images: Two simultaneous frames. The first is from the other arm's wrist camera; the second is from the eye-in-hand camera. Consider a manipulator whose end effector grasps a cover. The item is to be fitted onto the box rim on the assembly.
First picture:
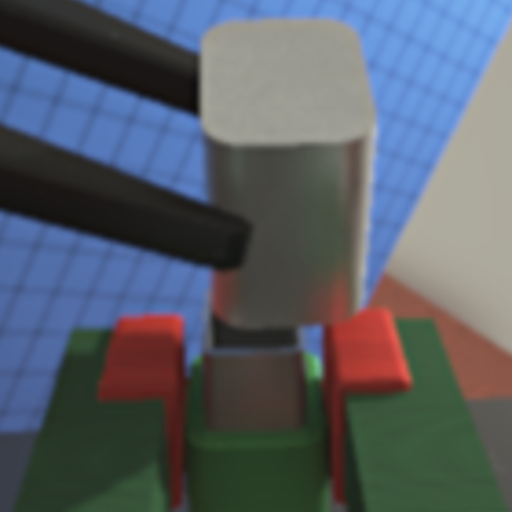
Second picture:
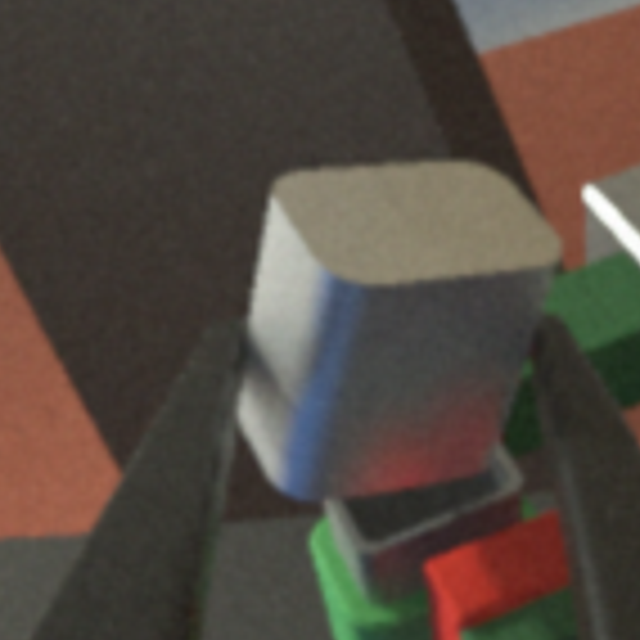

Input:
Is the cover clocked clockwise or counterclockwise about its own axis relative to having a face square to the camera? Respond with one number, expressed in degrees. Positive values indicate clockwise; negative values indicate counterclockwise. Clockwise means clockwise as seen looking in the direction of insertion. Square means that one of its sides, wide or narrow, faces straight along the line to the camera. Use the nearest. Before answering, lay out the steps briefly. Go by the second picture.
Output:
Across its leading end, its midline runs from [252, 447] to [469, 412]
Square to the camera, that would run from [247, 399] to [482, 459]
So it's rolled about 34° counterclockwise
Answer: -34

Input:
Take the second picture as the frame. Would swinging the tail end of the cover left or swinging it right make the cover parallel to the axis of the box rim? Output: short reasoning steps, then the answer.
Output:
Leading end at [364, 429]
20 mm back along its center line: [403, 280]
If it were straight, that would be at [339, 296]
The difference has a component of 66.4 px right
At about 10.23 px/mm, that's 66.4 / 10.23 = 6.5 mm
Its tail end leans asin(6.5 / 20) = 19° that way, so its leading end points left
Answer: left

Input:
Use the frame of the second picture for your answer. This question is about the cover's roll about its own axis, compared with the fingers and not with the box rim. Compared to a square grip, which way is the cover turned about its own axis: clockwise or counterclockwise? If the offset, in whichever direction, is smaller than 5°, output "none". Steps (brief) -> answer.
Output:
Across its leading end, its midline runs from [252, 447] to [469, 412]
Square in the fingers, that would run from [244, 411] to [482, 446]
So it's rolled about 24° counterclockwise
Answer: counterclockwise

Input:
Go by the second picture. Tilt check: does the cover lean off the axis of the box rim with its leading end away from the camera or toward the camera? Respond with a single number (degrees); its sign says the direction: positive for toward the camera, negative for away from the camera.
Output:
6

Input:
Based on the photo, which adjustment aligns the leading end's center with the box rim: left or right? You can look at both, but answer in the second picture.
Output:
right
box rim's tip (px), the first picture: [252, 317]
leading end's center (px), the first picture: [283, 256]
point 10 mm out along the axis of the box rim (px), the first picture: [250, 244]
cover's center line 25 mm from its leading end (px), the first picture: [284, 93]
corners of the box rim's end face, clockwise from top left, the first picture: [205, 286], [298, 283], [307, 352], [200, 355]
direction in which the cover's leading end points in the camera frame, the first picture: [0.01, 0.76, 0.64]
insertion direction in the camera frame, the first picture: [0.02, 0.94, 0.35]
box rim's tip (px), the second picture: [420, 480]
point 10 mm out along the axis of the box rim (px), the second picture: [411, 421]
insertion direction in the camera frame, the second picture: [0.18, 0.74, 0.65]
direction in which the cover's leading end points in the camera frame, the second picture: [-0.14, 0.82, 0.56]
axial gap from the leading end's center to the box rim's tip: 6.7 mm
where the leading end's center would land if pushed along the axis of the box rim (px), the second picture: [372, 468]
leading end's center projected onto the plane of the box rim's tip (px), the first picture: [284, 302]

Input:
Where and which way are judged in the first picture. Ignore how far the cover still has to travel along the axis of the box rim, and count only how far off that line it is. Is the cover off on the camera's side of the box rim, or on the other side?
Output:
the other side

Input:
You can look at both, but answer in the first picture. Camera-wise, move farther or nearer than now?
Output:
Nearer
